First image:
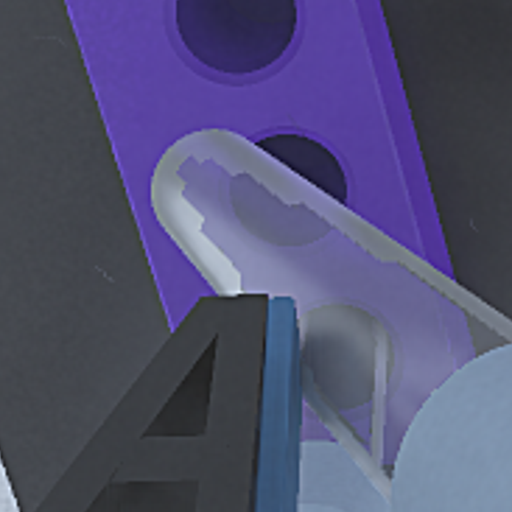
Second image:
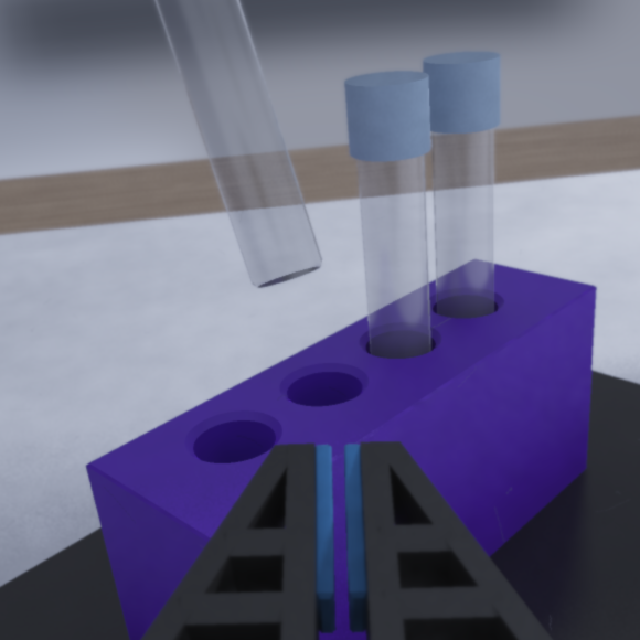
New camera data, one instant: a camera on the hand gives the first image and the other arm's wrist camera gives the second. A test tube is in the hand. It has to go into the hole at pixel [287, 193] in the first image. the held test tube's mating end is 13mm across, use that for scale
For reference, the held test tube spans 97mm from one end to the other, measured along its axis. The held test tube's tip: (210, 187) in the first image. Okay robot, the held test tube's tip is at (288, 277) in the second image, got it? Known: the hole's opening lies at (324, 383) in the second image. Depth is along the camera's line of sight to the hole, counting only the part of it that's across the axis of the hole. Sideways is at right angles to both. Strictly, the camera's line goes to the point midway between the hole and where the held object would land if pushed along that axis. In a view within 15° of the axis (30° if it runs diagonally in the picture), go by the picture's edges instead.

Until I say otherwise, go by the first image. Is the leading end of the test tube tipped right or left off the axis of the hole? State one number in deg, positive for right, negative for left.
-16

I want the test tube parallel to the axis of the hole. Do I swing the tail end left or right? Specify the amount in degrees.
left, 16°

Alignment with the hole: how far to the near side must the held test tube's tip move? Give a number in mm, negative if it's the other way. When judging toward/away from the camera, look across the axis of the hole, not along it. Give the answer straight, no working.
-5.1

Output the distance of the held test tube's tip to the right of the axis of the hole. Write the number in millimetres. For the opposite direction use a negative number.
-8.5

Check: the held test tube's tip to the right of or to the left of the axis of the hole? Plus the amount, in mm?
left, 8.5 mm

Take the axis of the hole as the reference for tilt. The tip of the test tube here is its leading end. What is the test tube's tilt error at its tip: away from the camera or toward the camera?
The tip is off by 11° away from the camera.

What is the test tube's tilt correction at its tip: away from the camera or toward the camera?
The tip needs 11° toward the camera.
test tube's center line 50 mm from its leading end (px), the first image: (345, 312)
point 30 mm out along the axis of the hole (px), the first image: (263, 268)
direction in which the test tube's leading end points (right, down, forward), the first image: [-0.34, -0.16, 0.93]
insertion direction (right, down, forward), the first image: [0.00, -0.24, 0.97]
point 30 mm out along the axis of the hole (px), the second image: (309, 238)
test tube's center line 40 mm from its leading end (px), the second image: (212, 45)
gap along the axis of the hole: 26.5 mm
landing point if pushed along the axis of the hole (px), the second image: (303, 408)
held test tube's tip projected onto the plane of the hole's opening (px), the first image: (238, 132)

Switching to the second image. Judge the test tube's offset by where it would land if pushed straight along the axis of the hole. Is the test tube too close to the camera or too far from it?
Too close

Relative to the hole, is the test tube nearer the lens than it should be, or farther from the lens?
Nearer
